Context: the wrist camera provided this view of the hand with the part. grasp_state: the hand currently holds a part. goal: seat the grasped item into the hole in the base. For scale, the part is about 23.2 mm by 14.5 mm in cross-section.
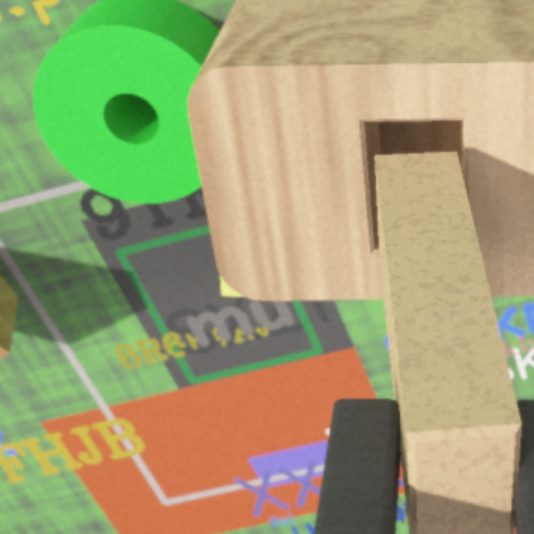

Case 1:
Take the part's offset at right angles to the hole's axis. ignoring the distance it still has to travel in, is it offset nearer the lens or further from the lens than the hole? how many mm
further from the lens, 1.5 mm

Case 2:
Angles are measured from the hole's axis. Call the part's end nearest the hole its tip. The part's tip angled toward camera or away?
toward

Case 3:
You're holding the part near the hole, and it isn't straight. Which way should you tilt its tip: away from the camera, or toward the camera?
away

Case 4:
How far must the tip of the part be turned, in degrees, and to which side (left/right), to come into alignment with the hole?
7 degrees, right

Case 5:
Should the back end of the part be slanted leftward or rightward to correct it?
It should be slanted leftward.

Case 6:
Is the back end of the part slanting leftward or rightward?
It slants rightward.

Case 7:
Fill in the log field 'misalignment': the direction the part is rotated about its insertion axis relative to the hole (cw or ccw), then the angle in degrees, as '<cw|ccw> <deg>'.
cw 2

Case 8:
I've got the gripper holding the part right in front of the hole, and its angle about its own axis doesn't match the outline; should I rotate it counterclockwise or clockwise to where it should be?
Rotate it 2° counterclockwise.

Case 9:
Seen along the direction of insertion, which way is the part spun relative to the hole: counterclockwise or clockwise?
It's spun clockwise.
